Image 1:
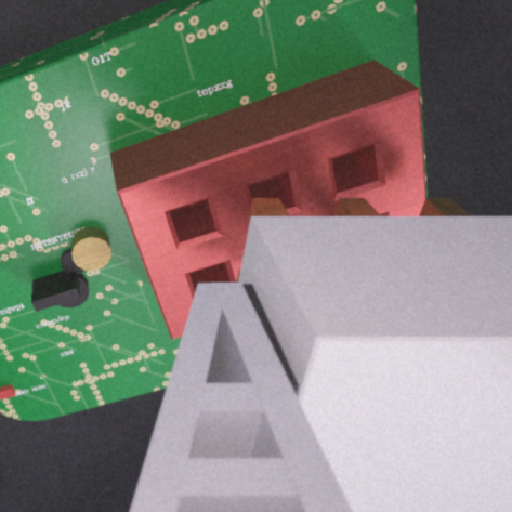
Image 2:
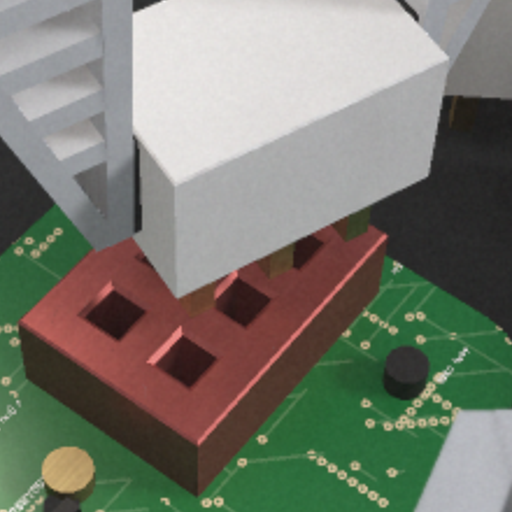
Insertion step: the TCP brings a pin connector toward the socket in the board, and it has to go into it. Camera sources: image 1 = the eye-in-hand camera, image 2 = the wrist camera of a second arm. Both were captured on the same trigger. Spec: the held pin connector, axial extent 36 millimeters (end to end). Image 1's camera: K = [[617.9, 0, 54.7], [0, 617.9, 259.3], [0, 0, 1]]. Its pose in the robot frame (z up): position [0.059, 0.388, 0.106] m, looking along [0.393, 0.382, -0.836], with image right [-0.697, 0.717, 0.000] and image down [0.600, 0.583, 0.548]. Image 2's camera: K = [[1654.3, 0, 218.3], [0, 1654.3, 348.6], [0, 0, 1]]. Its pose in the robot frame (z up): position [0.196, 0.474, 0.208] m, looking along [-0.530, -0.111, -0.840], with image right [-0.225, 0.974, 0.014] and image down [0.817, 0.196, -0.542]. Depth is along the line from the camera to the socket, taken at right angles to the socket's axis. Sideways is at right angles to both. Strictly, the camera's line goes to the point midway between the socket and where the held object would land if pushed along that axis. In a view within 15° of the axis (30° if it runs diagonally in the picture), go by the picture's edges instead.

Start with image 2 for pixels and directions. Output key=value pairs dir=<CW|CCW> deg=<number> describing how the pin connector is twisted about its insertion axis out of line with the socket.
dir=CW deg=21

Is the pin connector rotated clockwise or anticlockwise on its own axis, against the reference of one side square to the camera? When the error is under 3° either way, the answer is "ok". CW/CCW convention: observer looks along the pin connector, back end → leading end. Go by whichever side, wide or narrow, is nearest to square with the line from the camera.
anticlockwise

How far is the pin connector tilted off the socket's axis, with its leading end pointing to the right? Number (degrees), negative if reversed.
0

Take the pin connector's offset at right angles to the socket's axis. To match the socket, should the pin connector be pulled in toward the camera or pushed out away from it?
Pulled in

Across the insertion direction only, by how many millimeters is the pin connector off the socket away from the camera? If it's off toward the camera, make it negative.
+4 mm

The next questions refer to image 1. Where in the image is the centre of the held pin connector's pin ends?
(338, 245)

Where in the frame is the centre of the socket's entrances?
(280, 231)

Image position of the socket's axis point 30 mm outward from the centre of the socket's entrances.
(362, 367)

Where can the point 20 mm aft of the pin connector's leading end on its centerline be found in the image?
(402, 334)

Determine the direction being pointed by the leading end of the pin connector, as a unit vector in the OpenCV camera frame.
[0.00, -0.54, 0.84]

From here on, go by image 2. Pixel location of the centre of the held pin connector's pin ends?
(249, 233)

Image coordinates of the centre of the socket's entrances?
(206, 276)

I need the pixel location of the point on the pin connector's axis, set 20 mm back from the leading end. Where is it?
(253, 136)

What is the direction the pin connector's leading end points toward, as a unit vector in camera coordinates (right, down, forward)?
[-0.01, 0.55, 0.84]

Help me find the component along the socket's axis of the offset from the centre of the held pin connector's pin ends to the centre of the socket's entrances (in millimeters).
5

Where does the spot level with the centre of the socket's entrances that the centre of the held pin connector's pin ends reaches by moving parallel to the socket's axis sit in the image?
(248, 254)

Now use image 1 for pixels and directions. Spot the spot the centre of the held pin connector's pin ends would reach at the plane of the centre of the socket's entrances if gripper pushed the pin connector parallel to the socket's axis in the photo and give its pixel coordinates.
(326, 229)

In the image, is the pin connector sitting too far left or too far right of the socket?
Right

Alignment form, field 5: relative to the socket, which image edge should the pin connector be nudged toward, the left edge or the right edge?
Left edge
